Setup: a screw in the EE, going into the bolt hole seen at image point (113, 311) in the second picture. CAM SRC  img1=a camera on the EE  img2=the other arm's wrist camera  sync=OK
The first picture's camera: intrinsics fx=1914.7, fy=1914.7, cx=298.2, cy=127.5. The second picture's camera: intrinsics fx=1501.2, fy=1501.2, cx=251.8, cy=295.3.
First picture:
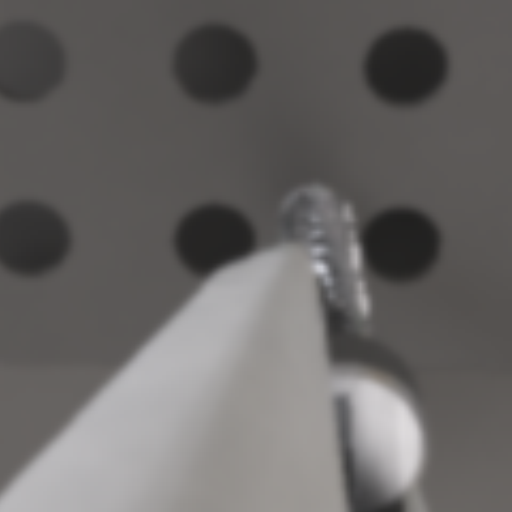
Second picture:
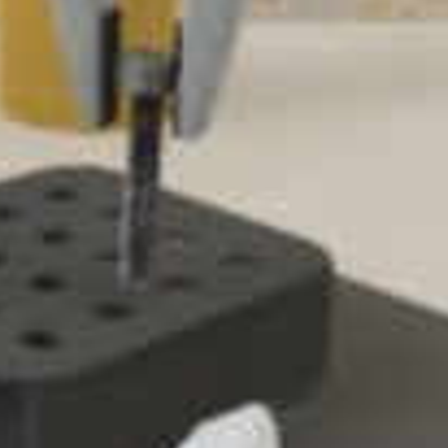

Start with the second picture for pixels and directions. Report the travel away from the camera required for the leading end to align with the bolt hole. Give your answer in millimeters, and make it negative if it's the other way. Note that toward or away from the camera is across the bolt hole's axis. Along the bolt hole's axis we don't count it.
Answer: -8
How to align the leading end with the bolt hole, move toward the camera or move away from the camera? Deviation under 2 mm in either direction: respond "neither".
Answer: toward
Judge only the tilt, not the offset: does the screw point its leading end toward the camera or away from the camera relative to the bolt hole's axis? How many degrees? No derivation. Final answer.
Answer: toward, 2°
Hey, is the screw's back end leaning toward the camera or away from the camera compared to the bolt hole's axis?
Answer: away
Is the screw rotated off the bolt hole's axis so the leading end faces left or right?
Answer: left
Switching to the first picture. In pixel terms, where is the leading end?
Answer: (314, 217)
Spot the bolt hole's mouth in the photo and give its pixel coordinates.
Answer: (215, 242)
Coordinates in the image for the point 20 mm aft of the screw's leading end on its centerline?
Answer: (326, 319)
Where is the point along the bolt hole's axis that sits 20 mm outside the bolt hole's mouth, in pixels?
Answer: (201, 344)
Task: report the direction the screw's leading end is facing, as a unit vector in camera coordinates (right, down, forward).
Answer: [-0.04, -0.33, 0.94]
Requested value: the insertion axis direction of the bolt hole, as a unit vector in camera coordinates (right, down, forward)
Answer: [0.01, -0.33, 0.95]
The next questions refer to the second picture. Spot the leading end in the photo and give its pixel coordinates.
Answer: (136, 282)
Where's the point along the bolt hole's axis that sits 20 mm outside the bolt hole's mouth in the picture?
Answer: (115, 196)
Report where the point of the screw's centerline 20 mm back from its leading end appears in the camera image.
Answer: (143, 169)
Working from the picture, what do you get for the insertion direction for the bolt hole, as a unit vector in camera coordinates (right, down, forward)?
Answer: [-0.05, 0.92, 0.40]
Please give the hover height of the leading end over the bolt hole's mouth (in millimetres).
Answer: 2 mm
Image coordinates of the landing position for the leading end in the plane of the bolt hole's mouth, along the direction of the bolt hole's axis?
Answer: (135, 291)
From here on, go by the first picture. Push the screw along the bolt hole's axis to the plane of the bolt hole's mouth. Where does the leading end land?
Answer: (314, 209)
